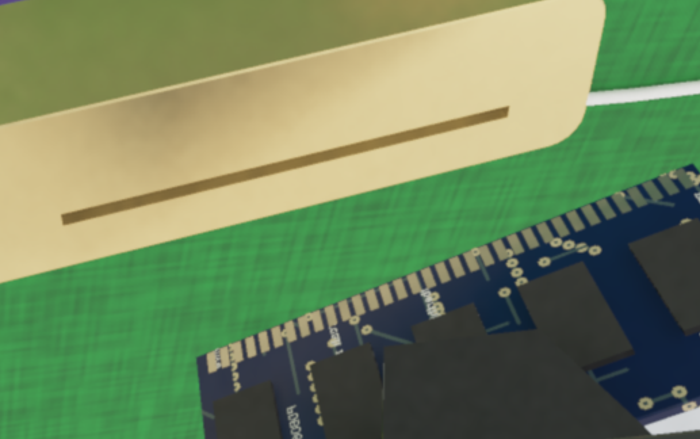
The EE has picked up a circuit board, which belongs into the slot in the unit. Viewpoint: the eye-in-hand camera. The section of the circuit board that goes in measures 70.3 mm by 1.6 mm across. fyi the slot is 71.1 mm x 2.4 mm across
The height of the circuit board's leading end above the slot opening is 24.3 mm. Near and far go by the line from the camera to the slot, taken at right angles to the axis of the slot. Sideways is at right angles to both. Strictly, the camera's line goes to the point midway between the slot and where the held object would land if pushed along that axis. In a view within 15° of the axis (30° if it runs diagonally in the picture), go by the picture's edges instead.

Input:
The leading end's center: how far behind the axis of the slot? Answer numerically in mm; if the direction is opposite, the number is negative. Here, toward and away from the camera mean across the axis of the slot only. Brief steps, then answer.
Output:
Leading end at (432, 268), slot at (291, 164)
Gap along the axis ≈ 24.3 mm
Pushed straight in, it lands at (358, 154)
Its miss has a component of 25.1 px away from the viewer
Scale that way ≈ 4.54 px/mm
Offset = 25.1 / 4.54 = 5.5 mm
=> 5.5

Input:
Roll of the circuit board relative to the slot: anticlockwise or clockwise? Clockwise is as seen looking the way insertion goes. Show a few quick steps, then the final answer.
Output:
Across its leading end, its midline runs from (207, 356) to (682, 170)
Matched to the slot, that would run from (183, 292) to (686, 244)
So it's rolled about 22° anticlockwise
=> anticlockwise

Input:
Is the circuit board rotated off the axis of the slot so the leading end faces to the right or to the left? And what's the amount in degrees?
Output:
right, 9 deg

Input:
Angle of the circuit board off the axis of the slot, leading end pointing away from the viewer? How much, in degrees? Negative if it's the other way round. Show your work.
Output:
If it were straight, the circuit board would be seen about 55° from end-on
It's seen about 44° from end-on
Its back end leans 55 - 44 = 11° toward the viewer, so its leading end points away from the viewer
=> 11

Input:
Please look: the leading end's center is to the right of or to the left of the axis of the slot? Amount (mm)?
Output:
right, 9.3 mm

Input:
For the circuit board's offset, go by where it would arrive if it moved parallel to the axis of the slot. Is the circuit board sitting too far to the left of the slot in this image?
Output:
No

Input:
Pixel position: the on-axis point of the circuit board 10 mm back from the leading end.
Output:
(452, 321)

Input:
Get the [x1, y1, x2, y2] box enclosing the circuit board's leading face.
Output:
[204, 166, 683, 359]

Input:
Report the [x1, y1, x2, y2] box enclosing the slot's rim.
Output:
[65, 106, 505, 224]

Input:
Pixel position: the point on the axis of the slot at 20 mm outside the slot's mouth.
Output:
(344, 258)

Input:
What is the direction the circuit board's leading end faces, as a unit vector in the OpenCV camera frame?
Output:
[-0.02, -0.52, 0.85]

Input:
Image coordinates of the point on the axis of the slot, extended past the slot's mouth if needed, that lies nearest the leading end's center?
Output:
(357, 281)

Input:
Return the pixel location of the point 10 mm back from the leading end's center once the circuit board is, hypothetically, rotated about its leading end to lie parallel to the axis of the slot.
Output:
(468, 324)
